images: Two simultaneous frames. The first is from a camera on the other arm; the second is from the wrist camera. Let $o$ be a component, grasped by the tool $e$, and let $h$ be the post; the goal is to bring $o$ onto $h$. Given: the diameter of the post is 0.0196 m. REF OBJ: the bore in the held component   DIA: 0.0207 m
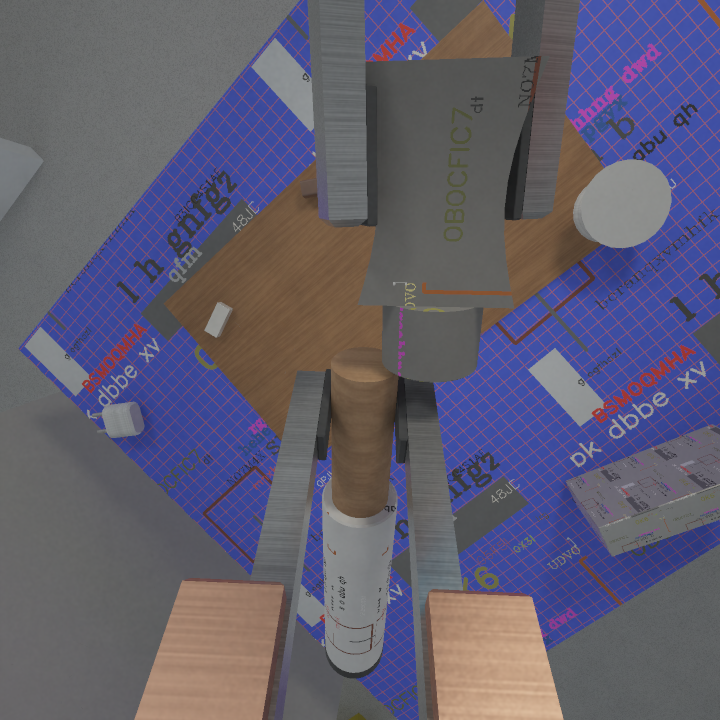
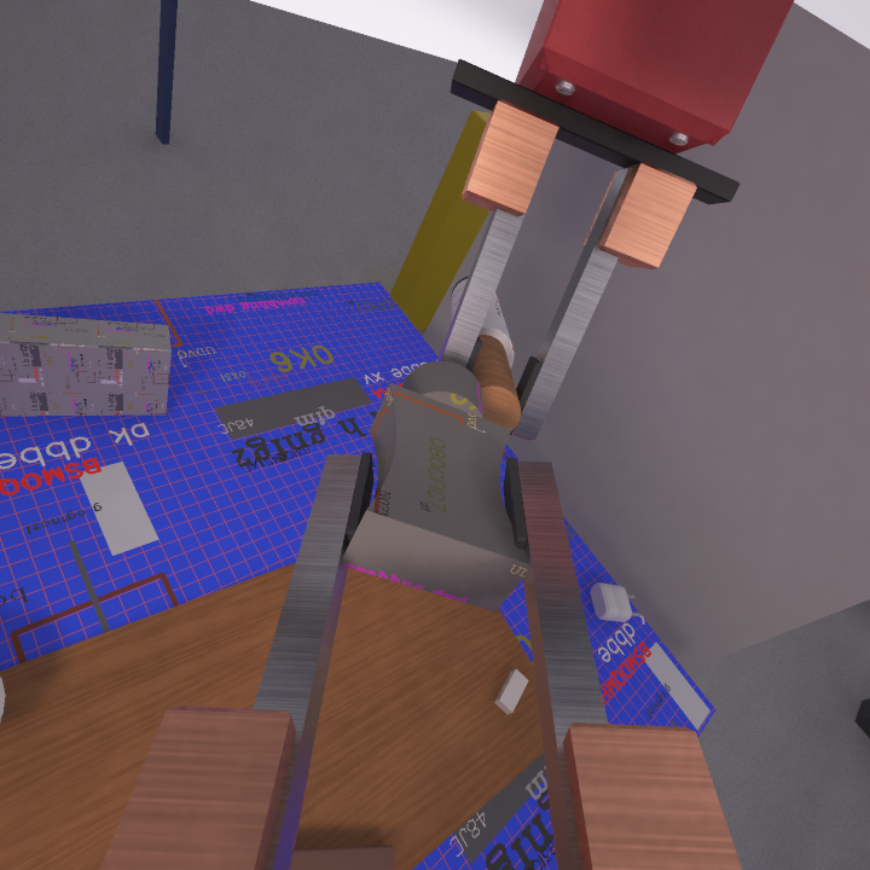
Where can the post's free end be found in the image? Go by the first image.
(365, 363)
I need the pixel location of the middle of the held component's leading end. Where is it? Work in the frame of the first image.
(428, 361)
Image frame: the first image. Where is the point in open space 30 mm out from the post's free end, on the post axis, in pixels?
(369, 260)
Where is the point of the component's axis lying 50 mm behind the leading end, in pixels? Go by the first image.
(440, 168)
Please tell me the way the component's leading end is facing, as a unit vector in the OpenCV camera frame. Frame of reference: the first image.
[0.01, 0.91, 0.41]
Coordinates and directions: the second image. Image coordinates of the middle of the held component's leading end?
(441, 397)
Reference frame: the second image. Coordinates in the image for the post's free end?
(491, 413)
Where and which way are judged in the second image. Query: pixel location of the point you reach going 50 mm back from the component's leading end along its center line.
(437, 502)
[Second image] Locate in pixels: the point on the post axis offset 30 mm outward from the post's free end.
(498, 460)
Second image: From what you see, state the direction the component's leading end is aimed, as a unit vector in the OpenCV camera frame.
[0.03, -0.58, 0.81]
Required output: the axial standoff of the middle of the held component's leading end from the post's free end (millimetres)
1.7 mm
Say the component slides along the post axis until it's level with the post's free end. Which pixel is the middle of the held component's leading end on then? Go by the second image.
(441, 394)
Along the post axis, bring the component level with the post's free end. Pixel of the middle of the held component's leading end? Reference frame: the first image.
(428, 366)
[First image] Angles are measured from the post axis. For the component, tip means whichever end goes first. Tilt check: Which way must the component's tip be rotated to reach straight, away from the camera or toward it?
The tip must be rotated 6° away from the camera.
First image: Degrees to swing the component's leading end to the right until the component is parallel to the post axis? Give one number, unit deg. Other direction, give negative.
-3
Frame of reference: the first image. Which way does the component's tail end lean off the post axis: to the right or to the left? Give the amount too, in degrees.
left, 3°
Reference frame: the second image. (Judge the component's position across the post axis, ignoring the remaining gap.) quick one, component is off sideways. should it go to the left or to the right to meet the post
to the right
